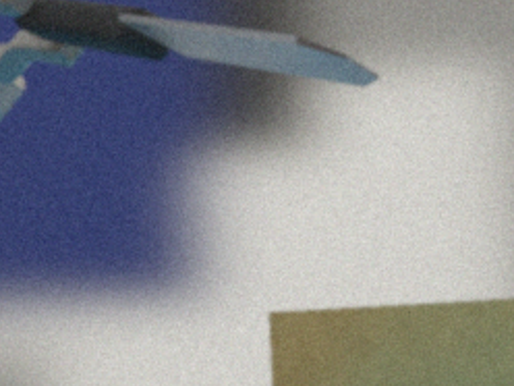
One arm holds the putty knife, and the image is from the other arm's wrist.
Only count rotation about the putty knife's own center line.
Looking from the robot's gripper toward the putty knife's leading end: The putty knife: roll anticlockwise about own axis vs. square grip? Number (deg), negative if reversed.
-17

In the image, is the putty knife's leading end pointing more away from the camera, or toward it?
toward

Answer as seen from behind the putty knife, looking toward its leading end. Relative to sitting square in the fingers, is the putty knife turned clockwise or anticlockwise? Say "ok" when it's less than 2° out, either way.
clockwise
